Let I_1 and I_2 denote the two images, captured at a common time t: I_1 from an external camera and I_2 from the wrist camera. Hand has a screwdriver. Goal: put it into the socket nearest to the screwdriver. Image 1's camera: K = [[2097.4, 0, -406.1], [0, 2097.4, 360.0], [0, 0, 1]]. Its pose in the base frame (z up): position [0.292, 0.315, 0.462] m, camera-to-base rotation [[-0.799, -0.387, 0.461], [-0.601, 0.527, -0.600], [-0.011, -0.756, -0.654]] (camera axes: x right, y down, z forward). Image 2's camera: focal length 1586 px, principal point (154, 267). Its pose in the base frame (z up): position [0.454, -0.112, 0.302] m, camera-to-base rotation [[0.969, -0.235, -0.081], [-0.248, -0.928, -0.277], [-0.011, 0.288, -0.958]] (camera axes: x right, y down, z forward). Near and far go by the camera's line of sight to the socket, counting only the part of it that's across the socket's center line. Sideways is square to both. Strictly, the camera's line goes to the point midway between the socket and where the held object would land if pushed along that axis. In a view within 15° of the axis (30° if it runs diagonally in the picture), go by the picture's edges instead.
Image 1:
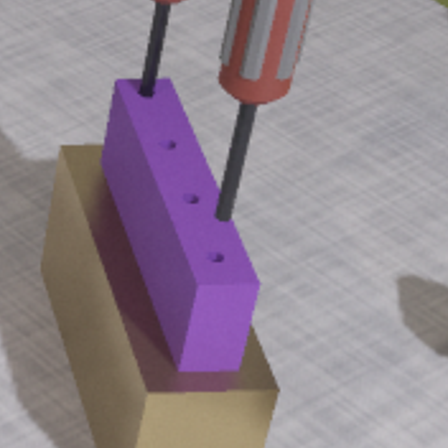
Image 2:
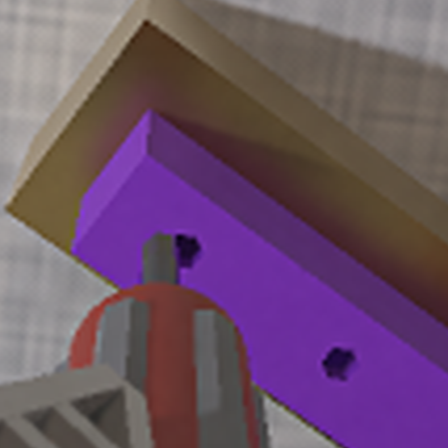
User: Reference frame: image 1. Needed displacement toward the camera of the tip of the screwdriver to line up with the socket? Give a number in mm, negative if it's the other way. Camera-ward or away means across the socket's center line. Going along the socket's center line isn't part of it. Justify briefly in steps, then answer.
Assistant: Image 1: tip at (222, 218), socket at (214, 256)
Image 2: tip at (161, 247), socket at (184, 251)
Let g be the gap along the axis, d the offset away from image 1's camera, and s the offset to the right in image 1
s ≈ -0.3 mm
In image 1 it looks 11.0 mm out along the axis: 0.8 g + 0.59 d = 11.0
In image 2 it looks -0.6 mm out along the axis: 0.28 g + 0.84 d + 0.47 s = -0.6
Solving: g = 18.8 mm, d = -6.8 mm
Answer: -6.8

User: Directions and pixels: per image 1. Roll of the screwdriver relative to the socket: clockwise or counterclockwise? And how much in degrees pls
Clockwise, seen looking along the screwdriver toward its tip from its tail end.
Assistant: Hard to tell from this view: probably between 36 degrees clockwise and 5 degrees clockwise. A closer look or another angle would help.
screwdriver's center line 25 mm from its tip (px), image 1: (239, 144)
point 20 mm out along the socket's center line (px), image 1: (227, 201)
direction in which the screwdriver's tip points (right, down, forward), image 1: [0.01, 0.76, 0.65]
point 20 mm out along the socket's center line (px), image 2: (185, 294)
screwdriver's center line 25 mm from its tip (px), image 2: (159, 307)
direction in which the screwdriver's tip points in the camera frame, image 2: [0.01, -0.29, 0.96]
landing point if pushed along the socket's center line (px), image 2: (161, 211)
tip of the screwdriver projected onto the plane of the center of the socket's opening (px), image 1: (210, 270)

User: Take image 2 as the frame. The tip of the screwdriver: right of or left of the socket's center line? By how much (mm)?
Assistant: 3.2 mm left

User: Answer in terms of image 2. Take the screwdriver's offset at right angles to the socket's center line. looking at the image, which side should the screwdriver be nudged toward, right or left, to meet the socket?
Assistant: right
